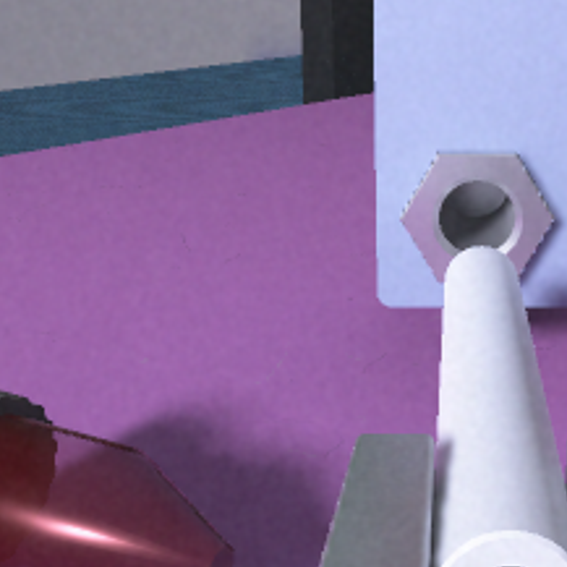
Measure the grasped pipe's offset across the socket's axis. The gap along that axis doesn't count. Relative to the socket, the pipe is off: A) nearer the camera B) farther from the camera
B
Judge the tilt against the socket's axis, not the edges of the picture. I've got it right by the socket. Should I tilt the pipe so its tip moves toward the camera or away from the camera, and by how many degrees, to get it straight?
Tip toward the camera, 5°
